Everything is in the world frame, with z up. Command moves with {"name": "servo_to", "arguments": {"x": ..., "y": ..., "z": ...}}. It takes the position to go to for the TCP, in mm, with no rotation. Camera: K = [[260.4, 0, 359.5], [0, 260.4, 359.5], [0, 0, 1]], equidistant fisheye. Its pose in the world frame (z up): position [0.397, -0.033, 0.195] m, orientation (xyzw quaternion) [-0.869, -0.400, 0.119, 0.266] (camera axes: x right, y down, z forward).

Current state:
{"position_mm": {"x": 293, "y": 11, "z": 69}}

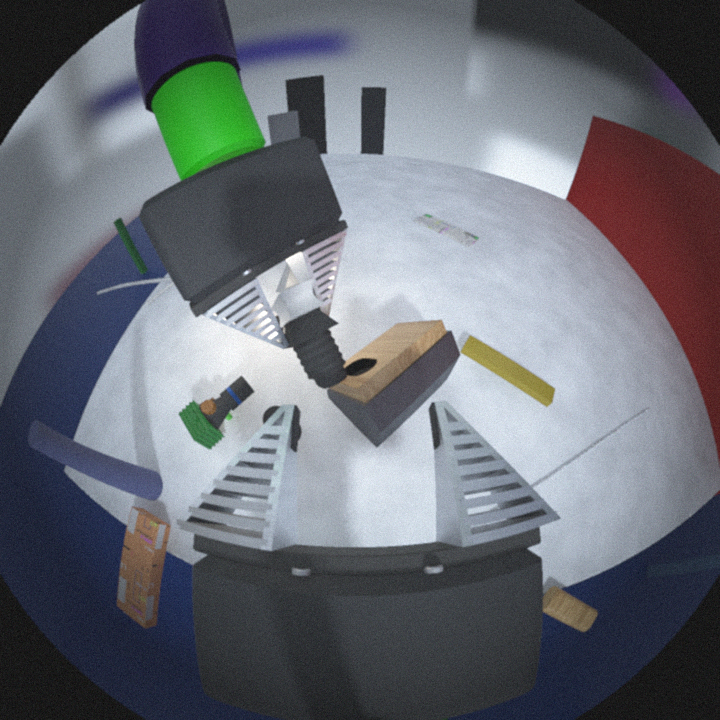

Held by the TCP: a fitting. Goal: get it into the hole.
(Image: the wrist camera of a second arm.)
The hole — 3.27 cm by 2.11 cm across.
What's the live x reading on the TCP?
293 mm
